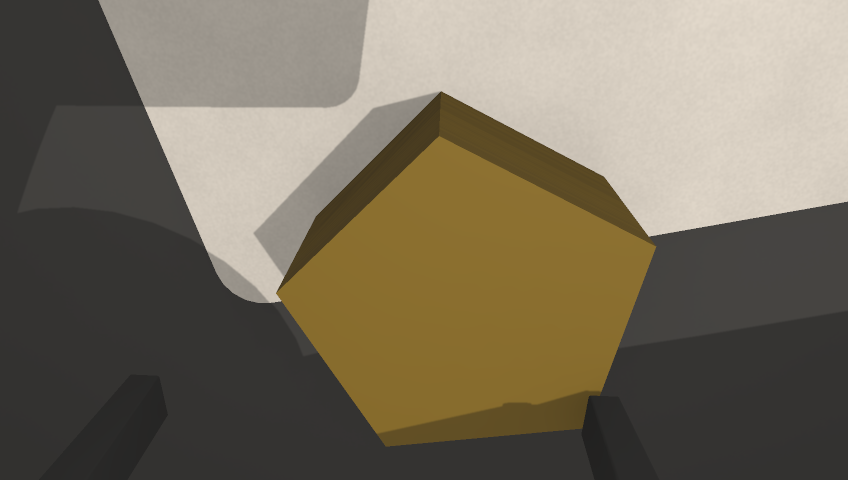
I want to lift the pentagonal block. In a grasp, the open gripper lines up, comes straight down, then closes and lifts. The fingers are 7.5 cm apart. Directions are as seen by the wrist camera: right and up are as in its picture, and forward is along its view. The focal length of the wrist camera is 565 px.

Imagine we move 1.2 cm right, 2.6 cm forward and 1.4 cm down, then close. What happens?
The fingers miss it, and close on air.

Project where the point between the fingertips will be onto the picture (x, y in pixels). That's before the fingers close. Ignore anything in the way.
[434, 435]

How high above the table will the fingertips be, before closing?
1.5 cm

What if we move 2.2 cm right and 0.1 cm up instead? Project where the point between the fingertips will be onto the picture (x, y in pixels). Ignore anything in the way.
[493, 399]
